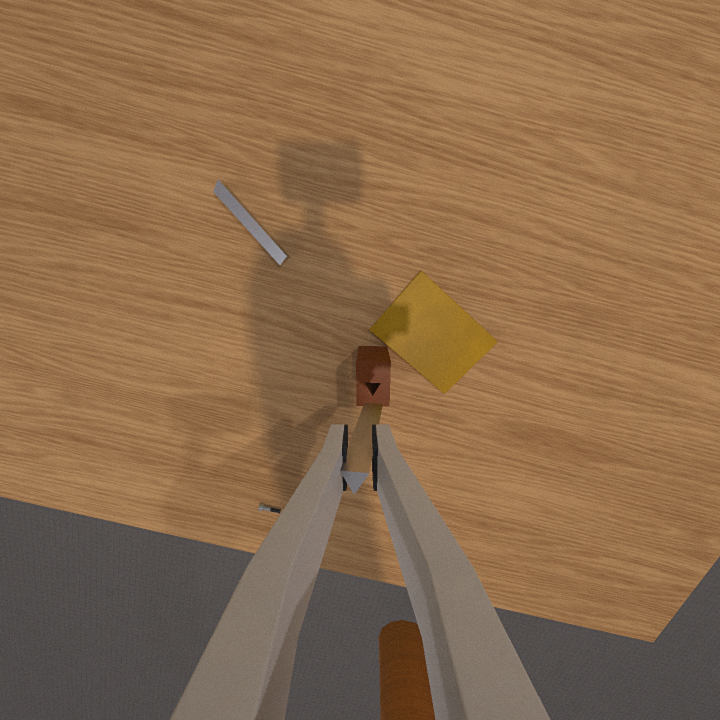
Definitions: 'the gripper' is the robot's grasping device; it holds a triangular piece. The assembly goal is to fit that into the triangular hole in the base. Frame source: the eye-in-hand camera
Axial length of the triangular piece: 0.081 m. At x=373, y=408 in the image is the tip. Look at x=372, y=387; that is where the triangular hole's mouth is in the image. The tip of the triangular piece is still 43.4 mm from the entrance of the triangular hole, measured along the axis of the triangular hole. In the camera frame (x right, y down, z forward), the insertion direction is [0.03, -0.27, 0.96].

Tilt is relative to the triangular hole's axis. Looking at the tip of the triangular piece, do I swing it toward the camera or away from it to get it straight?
Toward
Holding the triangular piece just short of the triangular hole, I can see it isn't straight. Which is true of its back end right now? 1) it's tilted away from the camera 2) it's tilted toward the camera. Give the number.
2
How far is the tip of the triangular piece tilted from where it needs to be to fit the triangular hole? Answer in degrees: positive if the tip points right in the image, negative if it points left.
+6.5°
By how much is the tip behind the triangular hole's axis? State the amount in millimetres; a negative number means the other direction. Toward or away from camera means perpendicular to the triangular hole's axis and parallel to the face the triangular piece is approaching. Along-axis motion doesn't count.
-1
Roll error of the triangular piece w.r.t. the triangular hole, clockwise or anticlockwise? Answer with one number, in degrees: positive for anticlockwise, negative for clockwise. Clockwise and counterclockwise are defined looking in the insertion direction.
0.0
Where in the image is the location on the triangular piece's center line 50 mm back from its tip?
x=363, y=444
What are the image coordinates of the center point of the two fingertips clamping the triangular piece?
x=359, y=444
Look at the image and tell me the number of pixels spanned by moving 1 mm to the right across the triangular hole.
1.2
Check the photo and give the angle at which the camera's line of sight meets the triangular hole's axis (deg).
21.1°
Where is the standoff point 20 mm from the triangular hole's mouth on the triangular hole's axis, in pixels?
x=373, y=396
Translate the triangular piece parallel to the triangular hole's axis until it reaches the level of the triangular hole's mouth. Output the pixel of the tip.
x=372, y=386
